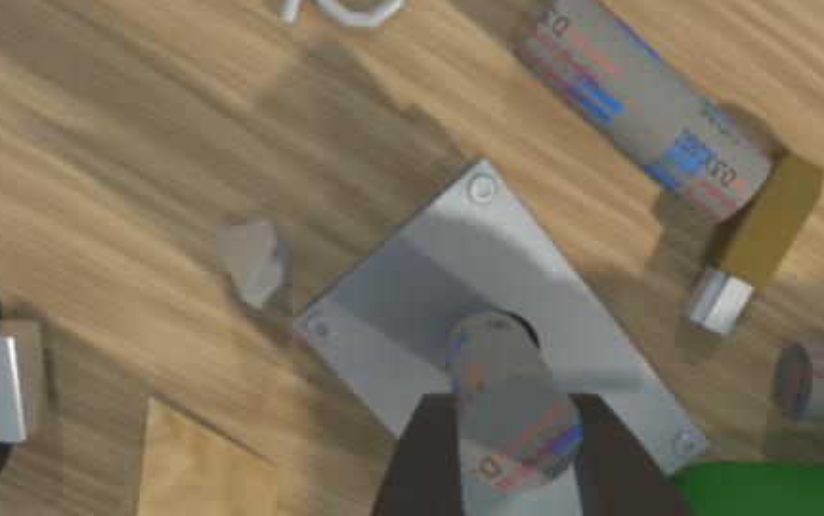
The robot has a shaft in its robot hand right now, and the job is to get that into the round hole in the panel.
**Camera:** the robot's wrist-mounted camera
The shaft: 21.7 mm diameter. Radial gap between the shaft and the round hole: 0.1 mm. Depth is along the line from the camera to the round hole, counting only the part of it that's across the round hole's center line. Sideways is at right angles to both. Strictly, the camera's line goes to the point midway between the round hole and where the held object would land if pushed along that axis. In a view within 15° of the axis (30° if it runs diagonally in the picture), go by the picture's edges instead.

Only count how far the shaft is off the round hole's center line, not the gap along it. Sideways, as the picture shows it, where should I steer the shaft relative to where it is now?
Further right

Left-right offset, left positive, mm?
2.3 mm

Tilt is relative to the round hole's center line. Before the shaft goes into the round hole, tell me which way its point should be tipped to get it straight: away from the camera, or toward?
Toward

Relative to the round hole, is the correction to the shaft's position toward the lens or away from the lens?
Away from the lens
